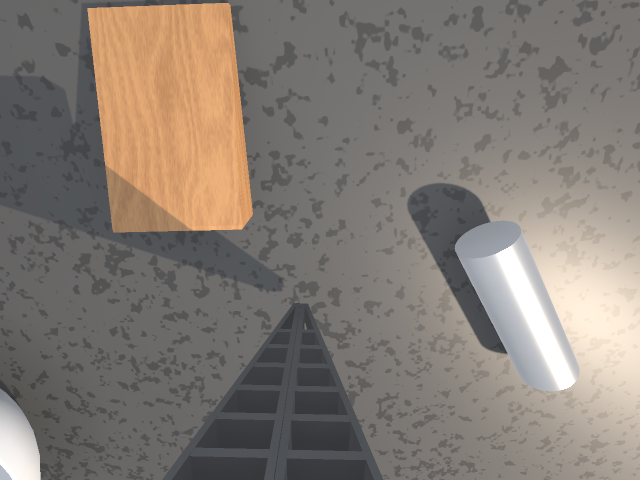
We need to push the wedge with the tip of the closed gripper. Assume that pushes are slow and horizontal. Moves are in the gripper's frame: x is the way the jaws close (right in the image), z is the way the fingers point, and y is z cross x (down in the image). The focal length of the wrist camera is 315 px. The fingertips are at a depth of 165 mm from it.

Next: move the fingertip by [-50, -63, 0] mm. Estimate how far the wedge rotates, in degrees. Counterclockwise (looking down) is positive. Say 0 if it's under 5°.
0

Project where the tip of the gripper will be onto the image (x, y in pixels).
[189, 190]
